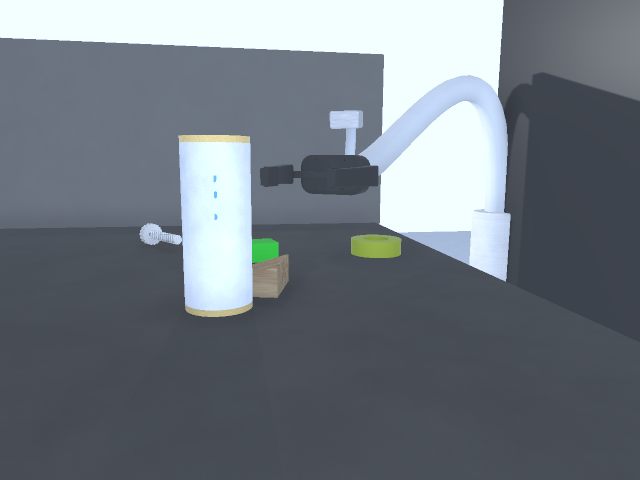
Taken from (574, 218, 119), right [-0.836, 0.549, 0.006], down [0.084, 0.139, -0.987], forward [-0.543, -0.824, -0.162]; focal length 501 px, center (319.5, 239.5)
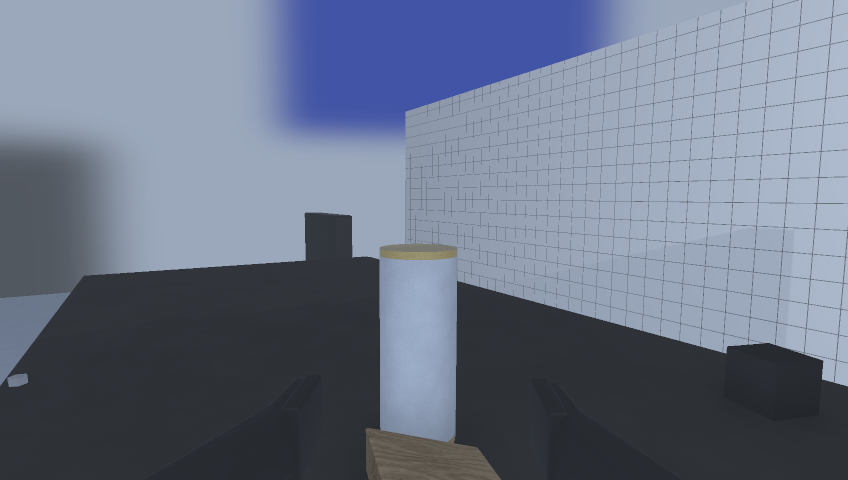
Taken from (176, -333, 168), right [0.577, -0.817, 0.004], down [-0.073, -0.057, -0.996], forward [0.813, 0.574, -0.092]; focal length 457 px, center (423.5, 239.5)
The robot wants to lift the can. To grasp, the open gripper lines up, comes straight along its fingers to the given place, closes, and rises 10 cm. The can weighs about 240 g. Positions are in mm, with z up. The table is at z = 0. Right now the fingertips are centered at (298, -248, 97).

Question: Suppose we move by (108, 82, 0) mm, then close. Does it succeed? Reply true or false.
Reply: false

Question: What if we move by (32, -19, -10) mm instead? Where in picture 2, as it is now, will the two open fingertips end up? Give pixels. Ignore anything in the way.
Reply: (423, 413) and (612, 416)

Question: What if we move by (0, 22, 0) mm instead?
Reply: (281, 390) and (472, 393)

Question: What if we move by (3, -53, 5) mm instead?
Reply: (462, 436) and (721, 442)

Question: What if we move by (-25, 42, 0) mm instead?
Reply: (183, 401) and (384, 404)

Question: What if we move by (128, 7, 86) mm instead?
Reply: (485, 170) and (612, 171)

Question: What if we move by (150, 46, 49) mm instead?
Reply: (446, 230) and (554, 230)
